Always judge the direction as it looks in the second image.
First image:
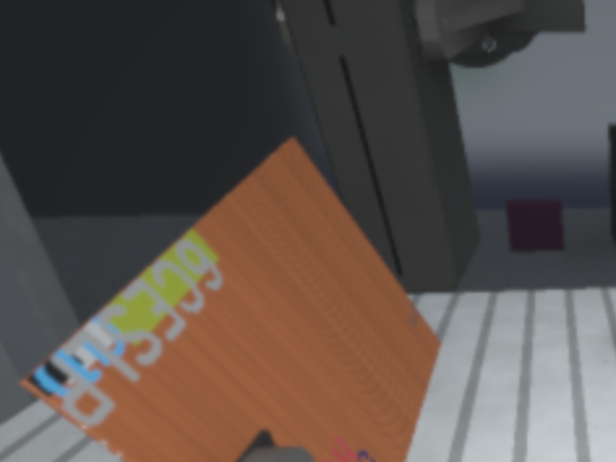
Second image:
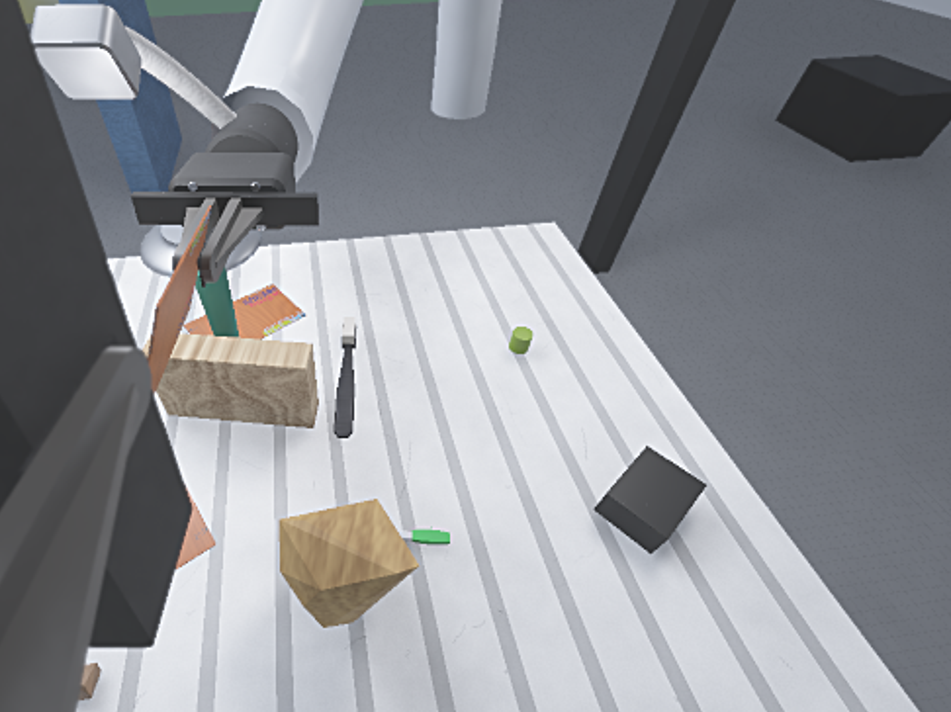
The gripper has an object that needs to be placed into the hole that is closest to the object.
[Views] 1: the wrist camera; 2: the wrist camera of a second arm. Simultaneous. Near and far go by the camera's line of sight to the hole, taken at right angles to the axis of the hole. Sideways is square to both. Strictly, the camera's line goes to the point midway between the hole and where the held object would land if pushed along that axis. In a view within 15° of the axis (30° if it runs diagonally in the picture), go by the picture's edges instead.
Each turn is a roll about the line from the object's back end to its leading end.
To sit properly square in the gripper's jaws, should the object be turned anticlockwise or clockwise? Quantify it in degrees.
anticlockwise, 20.2 degrees

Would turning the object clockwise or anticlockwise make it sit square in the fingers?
anticlockwise
